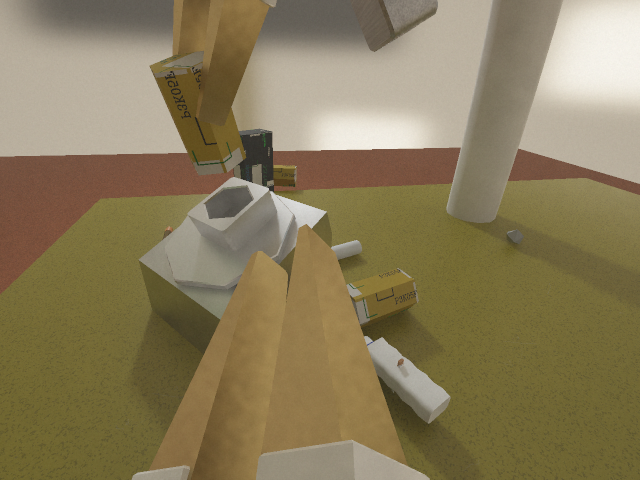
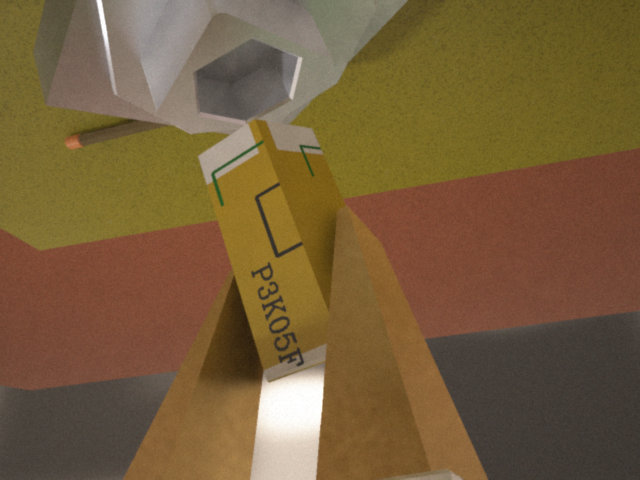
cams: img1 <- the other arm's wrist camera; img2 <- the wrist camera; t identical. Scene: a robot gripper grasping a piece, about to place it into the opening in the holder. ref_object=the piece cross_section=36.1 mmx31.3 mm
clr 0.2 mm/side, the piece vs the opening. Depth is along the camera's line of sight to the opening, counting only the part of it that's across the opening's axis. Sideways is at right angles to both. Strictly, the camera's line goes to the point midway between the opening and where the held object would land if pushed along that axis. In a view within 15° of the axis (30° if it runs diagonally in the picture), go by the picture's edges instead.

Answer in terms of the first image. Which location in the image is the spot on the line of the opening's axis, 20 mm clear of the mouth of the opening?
[216, 177]
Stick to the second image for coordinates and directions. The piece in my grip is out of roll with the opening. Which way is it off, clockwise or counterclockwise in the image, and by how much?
Counterclockwise, by 6°.
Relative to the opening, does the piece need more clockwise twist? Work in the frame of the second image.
Yes.
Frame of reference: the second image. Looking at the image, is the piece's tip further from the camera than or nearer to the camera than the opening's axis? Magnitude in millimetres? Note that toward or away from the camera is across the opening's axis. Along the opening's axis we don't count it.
5.3 mm nearer
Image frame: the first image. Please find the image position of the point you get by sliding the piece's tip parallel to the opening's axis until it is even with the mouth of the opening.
[235, 194]
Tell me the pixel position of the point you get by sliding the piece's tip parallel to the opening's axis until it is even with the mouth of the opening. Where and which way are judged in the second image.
[228, 83]
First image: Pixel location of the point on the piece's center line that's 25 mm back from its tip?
[205, 122]
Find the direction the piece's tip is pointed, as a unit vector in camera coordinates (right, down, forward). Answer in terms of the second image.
[-0.35, -0.88, 0.33]
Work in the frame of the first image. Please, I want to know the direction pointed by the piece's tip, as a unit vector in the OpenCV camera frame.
[0.13, 0.71, 0.69]
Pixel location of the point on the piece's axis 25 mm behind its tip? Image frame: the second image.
[286, 237]
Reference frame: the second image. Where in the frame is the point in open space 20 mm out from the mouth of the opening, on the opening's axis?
[269, 140]
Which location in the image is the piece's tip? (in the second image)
[258, 161]
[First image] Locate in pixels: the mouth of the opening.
[228, 201]
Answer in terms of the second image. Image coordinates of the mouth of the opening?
[248, 87]
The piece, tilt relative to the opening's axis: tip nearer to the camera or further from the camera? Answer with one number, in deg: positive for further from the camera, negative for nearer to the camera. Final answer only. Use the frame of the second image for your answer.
5
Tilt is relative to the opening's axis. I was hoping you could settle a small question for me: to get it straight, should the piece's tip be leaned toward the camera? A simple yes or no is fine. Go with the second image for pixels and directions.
Yes
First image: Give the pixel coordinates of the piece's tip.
[218, 160]
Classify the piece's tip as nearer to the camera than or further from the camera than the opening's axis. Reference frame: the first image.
Further
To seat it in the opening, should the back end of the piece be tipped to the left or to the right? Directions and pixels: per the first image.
left
